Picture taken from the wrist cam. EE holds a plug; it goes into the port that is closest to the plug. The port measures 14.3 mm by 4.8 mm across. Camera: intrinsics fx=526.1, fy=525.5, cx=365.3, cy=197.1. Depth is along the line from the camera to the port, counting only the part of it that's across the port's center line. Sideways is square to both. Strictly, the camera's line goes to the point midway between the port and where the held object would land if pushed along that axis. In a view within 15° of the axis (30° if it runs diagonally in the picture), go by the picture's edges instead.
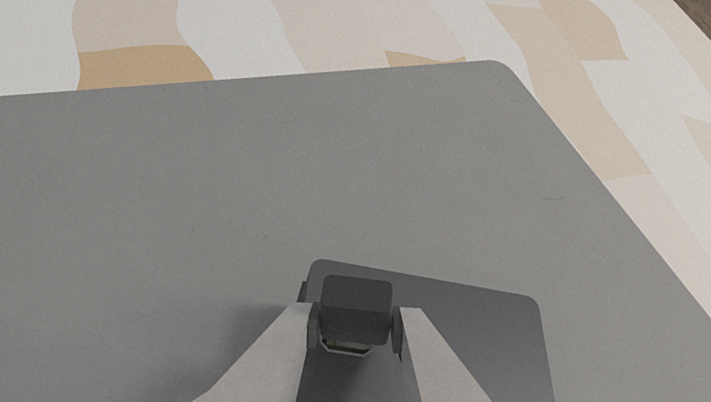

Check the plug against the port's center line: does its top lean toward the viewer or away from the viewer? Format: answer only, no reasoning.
Toward
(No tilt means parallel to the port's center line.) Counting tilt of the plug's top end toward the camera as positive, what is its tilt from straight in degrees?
6°
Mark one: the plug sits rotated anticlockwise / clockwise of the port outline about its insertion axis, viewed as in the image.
clockwise
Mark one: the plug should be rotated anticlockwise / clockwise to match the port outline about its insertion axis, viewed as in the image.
anticlockwise
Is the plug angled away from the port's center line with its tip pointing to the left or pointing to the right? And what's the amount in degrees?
Right, 10°
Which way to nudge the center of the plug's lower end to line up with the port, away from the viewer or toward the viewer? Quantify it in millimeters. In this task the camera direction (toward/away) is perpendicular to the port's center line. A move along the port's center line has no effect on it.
Toward, 1.3 mm
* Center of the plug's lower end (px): (354, 340)
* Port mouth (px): (346, 343)
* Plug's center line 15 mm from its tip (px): (355, 317)
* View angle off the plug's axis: 22°
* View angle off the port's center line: 26°
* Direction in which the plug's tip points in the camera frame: [-0.04, 0.61, 0.79]
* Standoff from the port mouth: 1.5 mm
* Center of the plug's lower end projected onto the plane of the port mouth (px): (353, 342)
